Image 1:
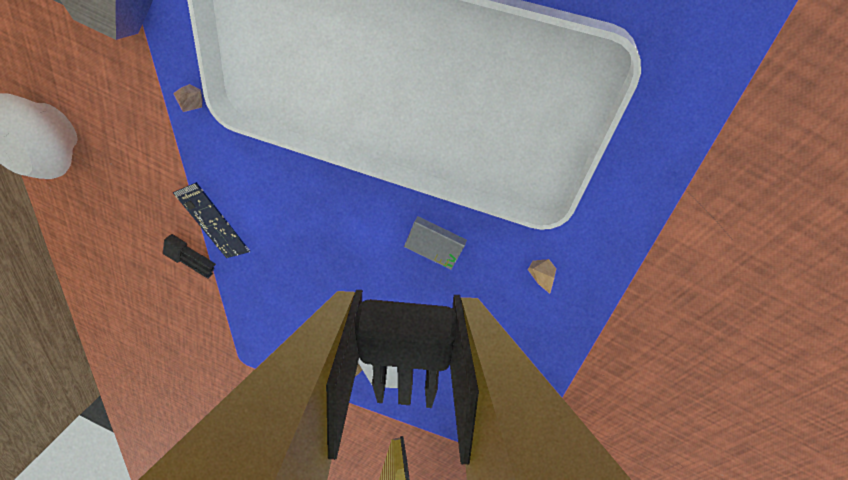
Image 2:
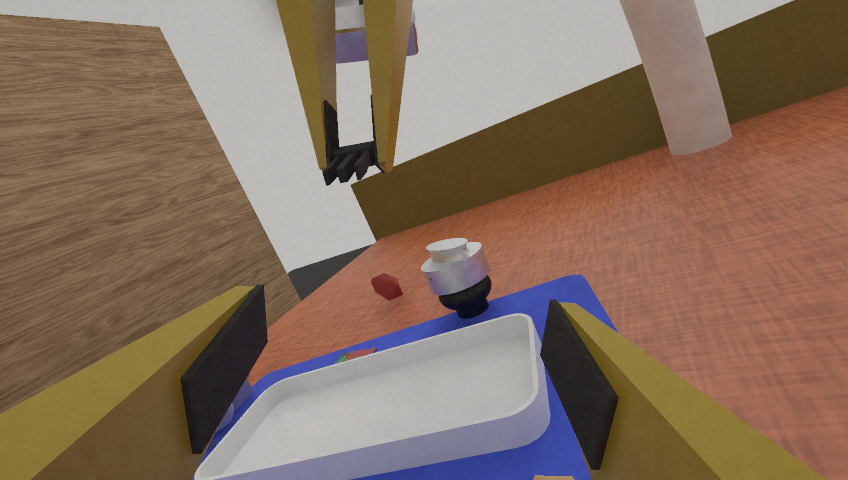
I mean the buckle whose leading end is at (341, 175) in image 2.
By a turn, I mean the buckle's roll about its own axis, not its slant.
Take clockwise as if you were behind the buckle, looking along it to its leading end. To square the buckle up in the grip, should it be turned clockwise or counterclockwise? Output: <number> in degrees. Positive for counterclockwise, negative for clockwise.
4
